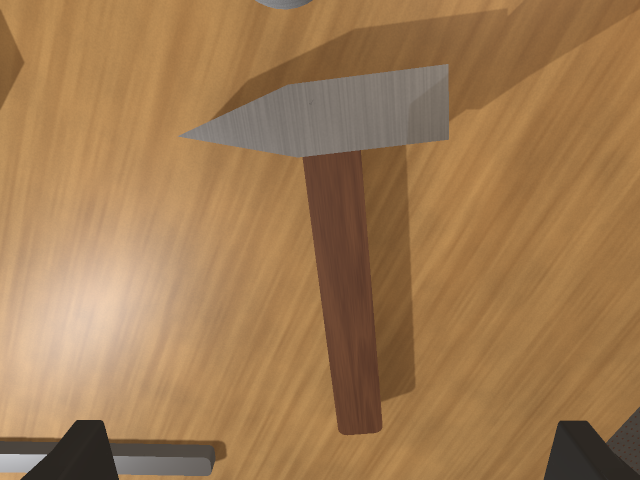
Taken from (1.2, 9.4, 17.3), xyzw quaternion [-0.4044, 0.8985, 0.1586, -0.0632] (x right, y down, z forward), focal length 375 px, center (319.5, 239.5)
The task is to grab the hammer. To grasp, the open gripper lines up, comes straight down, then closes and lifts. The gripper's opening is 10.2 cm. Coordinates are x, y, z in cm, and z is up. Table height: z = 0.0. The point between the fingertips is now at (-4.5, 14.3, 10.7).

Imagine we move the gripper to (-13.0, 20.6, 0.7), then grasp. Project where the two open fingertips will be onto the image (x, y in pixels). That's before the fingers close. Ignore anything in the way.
(254, 437) and (430, 438)

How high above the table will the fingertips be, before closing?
0.7 cm

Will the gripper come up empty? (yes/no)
yes

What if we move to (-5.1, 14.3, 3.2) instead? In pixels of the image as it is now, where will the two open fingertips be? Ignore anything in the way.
(217, 307) and (457, 306)

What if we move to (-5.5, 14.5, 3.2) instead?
(220, 314) and (457, 313)
